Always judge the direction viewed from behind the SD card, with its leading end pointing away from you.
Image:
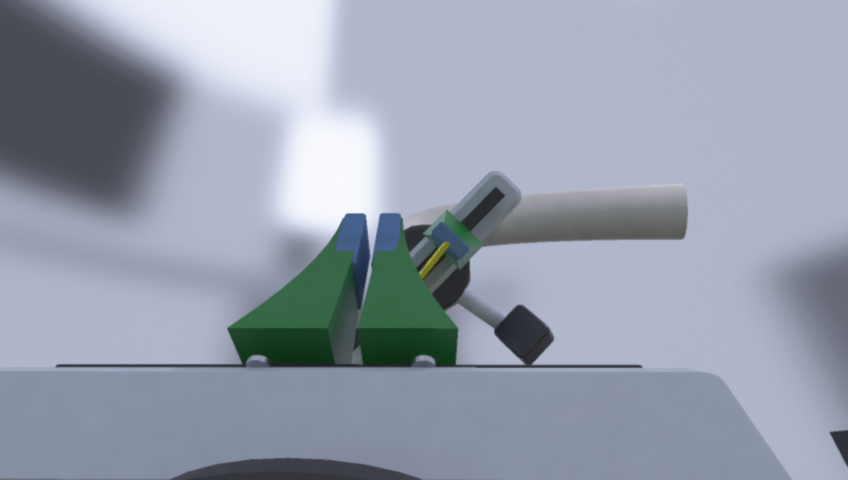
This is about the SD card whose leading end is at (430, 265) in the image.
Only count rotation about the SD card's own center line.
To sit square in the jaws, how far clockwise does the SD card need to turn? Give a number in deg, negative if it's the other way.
-6
